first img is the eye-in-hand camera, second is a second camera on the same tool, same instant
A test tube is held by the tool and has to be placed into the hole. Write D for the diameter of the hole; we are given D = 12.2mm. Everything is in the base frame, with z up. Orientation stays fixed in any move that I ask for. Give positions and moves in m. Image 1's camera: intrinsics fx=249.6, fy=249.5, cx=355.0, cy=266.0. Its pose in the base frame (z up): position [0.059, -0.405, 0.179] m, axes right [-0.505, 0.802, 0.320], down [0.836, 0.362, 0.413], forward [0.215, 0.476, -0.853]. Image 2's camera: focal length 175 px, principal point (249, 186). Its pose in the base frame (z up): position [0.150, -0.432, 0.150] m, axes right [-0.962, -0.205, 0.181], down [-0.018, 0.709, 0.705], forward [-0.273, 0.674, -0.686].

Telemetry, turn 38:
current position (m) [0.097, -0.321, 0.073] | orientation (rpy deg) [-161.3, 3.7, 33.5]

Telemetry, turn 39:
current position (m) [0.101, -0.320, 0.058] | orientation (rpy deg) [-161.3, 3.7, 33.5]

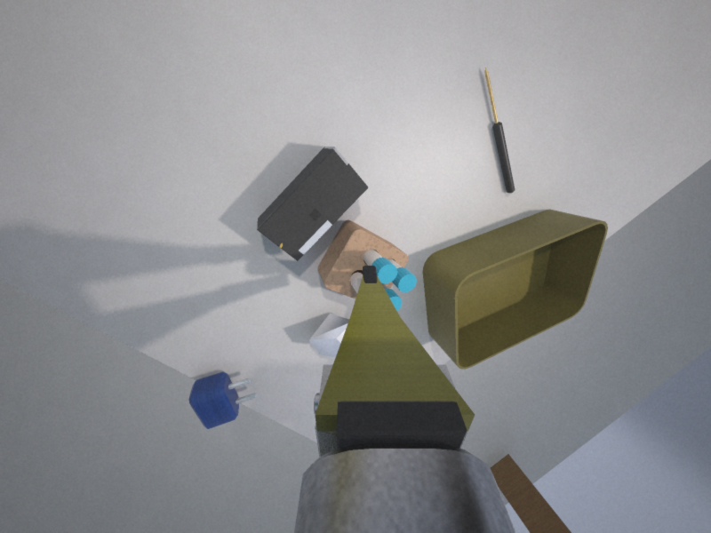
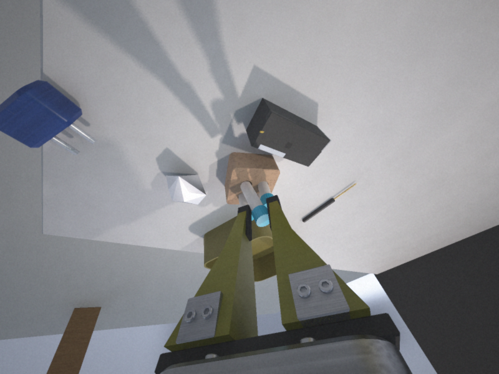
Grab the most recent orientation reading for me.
[-161.3, 3.7, 33.5]

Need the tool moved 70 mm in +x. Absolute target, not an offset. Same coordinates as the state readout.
[0.171, -0.320, 0.058]

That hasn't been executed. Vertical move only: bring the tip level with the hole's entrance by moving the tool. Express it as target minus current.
[0.000, 0.000, -0.001]

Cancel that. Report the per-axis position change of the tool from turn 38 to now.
[0.004, 0.001, -0.015]
